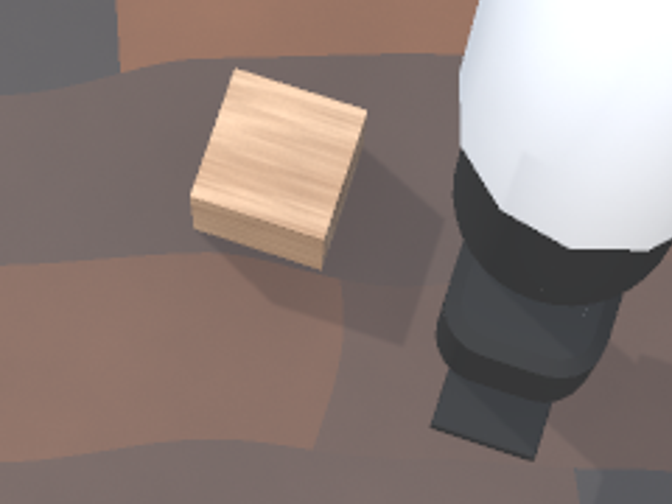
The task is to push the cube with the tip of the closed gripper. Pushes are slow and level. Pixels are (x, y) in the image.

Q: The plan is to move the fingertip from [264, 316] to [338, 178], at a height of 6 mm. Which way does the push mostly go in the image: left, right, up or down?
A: up

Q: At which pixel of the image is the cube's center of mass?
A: [278, 170]

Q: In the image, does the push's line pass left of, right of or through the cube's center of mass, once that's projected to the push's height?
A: Right of it

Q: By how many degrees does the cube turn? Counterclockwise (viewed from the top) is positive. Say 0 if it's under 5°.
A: 33
